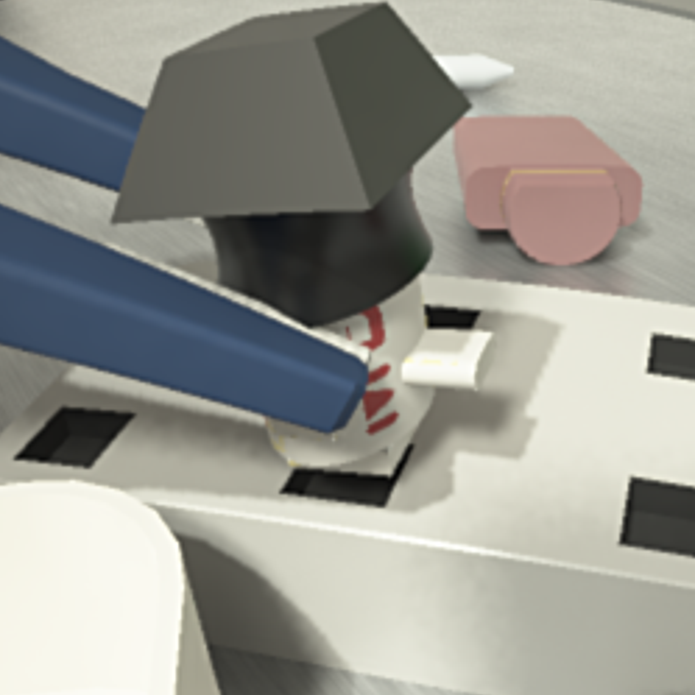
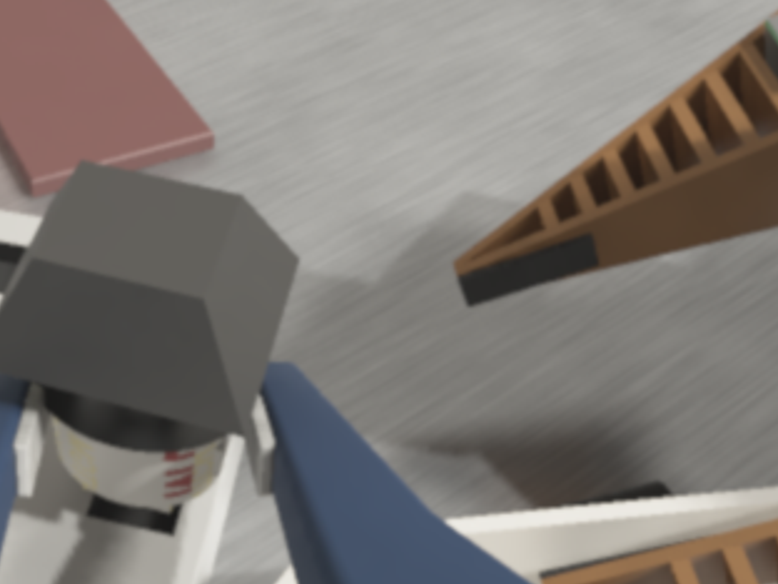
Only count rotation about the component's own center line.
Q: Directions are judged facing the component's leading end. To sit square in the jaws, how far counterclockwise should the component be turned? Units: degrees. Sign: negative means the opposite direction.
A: -17.9
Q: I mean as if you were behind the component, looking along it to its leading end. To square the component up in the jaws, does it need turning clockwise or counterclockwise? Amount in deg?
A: Counterclockwise, 17.9°
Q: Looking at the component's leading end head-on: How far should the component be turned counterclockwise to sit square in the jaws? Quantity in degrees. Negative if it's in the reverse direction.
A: -17.9
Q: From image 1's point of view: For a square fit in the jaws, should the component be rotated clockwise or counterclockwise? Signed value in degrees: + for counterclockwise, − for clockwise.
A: +17.9
